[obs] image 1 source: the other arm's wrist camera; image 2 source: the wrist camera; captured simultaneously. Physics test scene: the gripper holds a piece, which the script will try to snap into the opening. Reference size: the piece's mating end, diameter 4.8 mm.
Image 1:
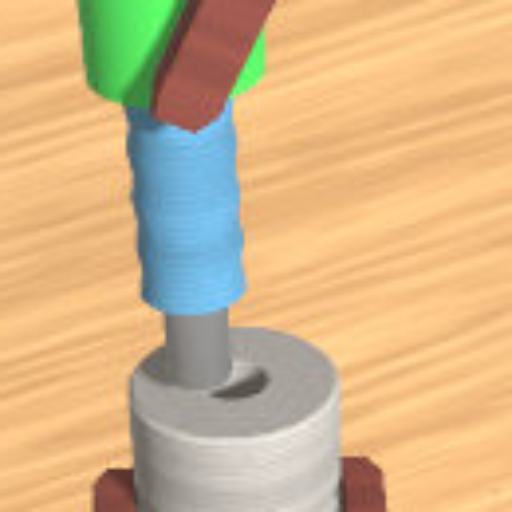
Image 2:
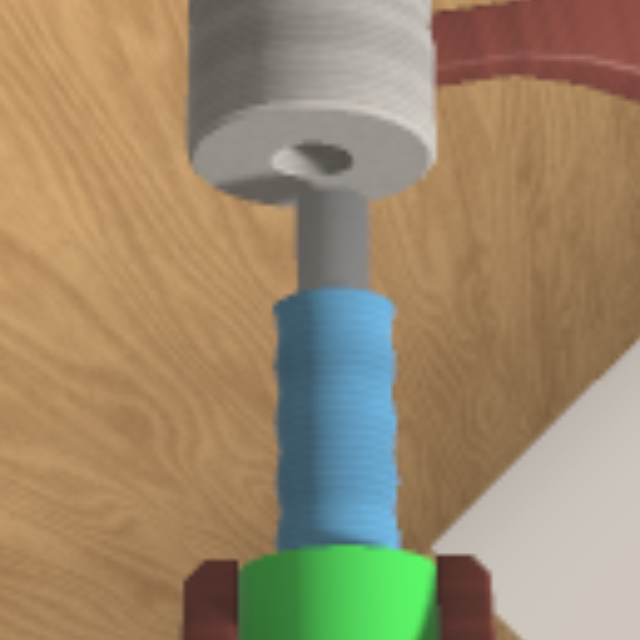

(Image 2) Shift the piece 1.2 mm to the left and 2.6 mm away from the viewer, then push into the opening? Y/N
No. That move goes the wrong way. Shift the piece 1.2 mm to the left and 2.6 mm toward the viewer. Then push it straight in.

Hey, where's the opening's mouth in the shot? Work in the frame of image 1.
(233, 379)

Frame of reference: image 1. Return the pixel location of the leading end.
(200, 373)

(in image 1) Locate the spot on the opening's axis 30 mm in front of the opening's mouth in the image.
(216, 13)

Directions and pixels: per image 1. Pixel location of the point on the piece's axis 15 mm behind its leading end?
(186, 197)

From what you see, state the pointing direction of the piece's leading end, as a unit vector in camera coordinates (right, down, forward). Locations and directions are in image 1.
[0.03, 0.85, 0.53]

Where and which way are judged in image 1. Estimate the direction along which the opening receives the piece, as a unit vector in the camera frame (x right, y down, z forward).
[0.01, 0.85, 0.53]

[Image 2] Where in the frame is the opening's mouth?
(312, 160)

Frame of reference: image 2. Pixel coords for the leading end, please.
(332, 200)

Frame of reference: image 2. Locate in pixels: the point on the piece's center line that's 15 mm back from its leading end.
(335, 419)

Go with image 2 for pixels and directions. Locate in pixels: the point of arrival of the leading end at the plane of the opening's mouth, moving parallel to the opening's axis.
(331, 177)

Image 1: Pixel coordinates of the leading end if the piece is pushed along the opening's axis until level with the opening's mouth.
(201, 392)

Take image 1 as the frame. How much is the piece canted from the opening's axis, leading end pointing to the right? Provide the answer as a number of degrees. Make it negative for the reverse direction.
1
